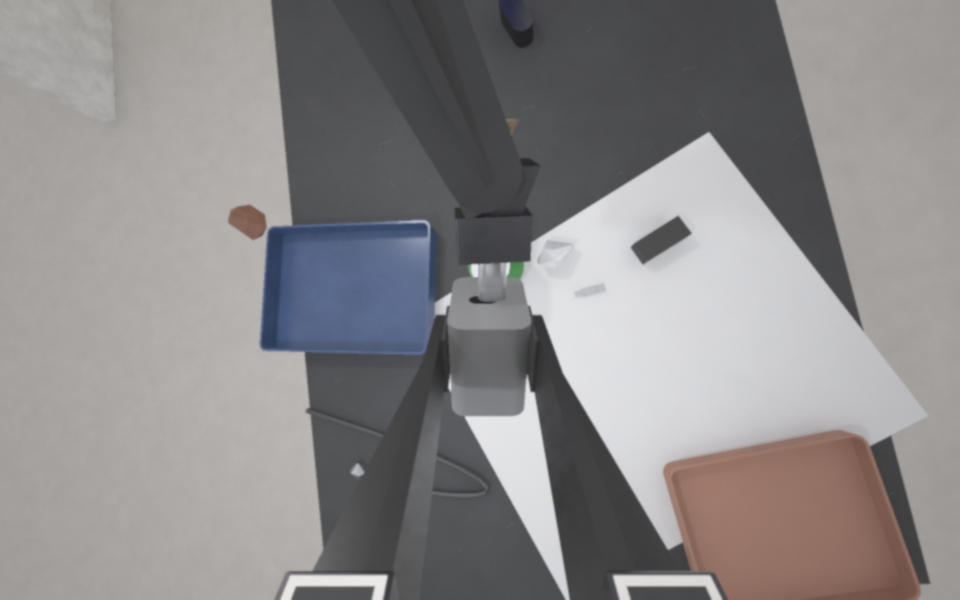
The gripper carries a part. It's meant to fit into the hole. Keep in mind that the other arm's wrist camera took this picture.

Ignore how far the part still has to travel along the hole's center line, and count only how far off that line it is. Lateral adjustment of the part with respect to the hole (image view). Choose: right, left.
Left
